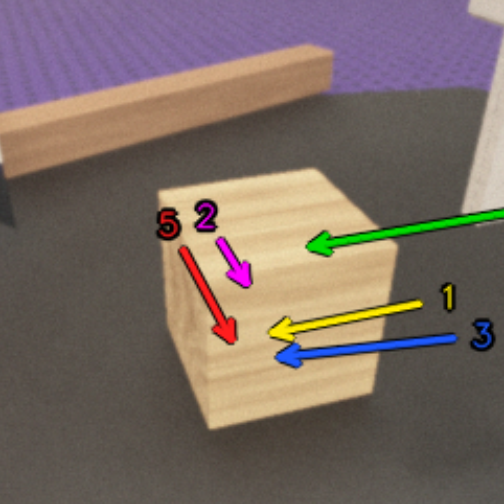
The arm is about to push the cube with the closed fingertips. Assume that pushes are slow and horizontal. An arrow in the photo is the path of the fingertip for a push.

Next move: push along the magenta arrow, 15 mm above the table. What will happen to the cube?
It slides along with almost no turn.

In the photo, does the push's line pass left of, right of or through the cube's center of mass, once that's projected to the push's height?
Through it

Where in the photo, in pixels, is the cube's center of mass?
(265, 291)

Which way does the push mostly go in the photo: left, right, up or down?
down

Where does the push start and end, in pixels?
From (220, 240) to (246, 283)
